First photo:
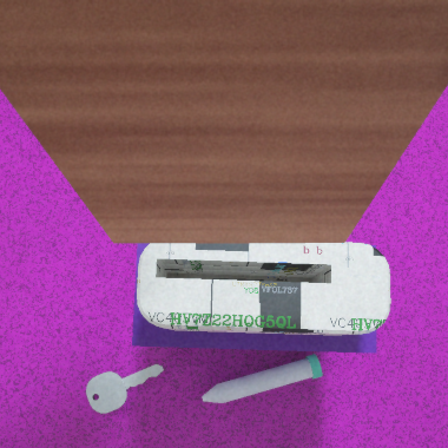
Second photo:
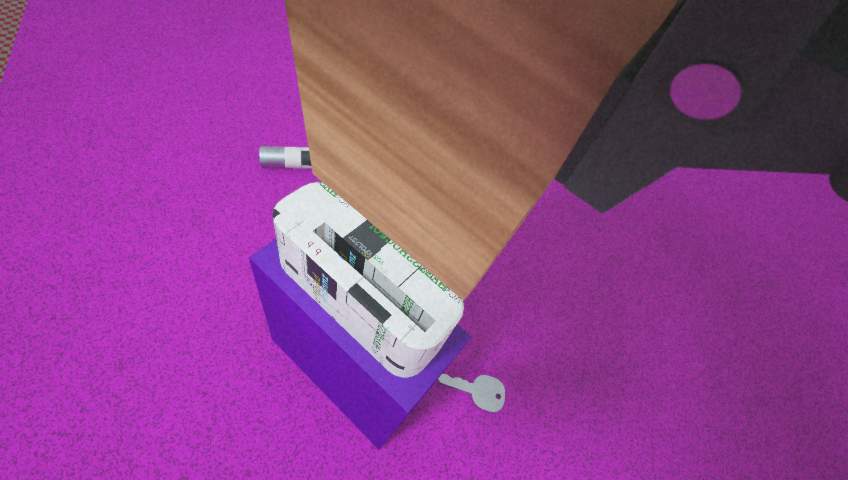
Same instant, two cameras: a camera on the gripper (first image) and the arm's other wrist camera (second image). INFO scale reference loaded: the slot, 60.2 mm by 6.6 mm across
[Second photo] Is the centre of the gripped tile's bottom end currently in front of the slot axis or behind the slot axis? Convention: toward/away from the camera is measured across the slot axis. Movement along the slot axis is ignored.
In front
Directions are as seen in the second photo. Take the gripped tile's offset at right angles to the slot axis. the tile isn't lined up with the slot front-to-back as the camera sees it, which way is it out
forward, toward the camera
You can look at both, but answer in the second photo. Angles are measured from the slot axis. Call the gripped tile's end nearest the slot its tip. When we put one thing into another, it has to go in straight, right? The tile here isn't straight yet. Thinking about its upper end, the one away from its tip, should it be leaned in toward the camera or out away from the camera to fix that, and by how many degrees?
Out away from the camera, 8 degrees.
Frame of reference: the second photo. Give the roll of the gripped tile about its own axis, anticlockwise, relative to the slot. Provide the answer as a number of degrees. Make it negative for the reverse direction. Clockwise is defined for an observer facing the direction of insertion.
1
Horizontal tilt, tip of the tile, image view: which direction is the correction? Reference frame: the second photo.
Left
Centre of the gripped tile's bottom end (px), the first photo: (228, 232)
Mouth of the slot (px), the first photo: (244, 271)
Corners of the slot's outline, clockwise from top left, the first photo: (156, 258), (331, 264), (331, 283), (155, 277)
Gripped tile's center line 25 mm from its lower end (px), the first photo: (227, 190)
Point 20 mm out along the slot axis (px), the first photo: (247, 261)
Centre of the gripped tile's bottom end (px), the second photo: (391, 228)
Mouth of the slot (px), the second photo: (371, 274)
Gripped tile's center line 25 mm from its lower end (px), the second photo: (398, 179)
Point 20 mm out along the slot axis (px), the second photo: (377, 246)
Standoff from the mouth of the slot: 41.0 mm
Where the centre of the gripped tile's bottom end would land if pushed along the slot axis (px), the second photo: (376, 291)
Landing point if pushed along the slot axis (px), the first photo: (225, 259)
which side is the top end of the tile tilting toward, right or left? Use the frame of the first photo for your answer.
left
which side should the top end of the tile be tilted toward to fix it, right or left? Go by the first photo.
right
